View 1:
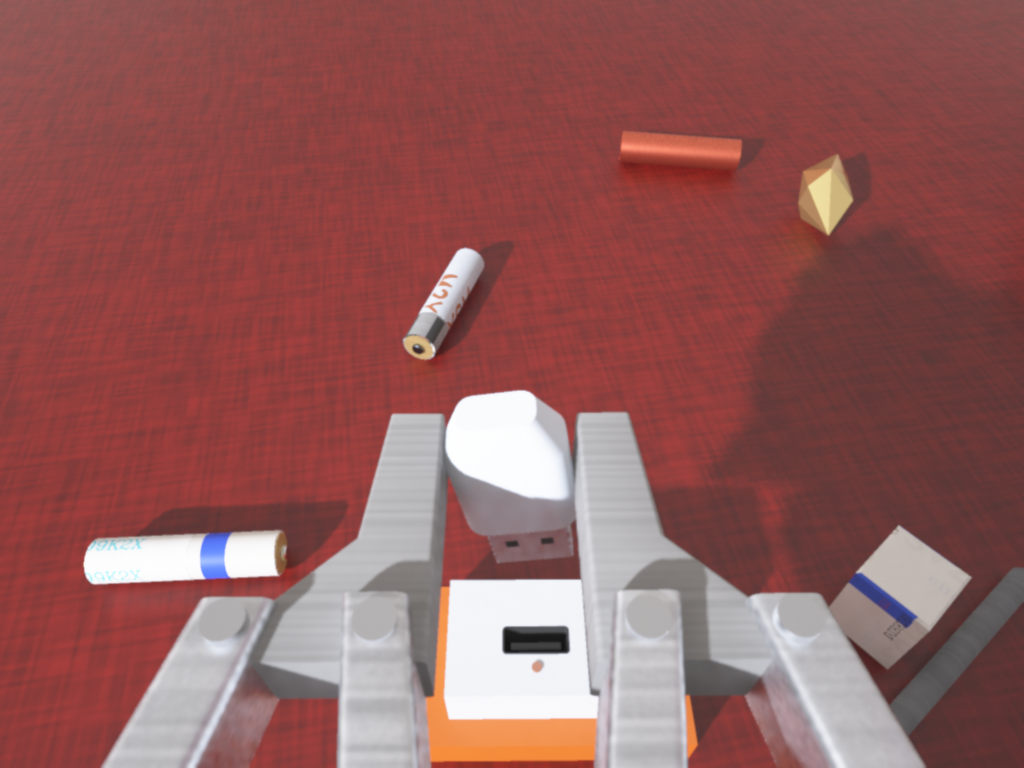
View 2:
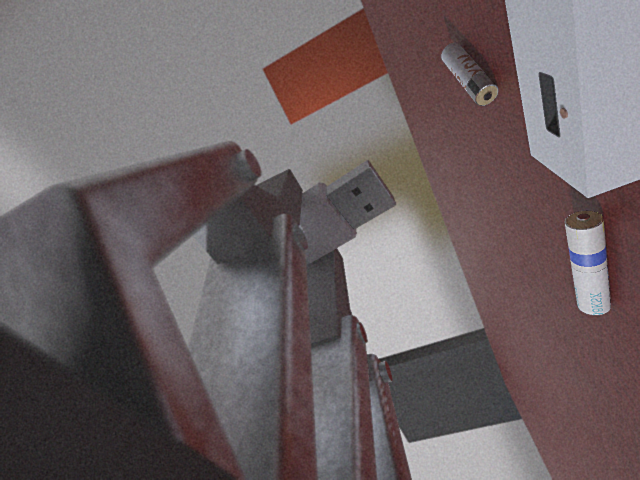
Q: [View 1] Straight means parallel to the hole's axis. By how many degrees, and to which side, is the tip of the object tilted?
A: 9° to the right
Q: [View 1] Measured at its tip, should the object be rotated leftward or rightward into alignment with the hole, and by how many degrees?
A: Leftward, 9°
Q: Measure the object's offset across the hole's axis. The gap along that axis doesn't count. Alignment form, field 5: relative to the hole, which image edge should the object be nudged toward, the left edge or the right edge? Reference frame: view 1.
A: Right edge
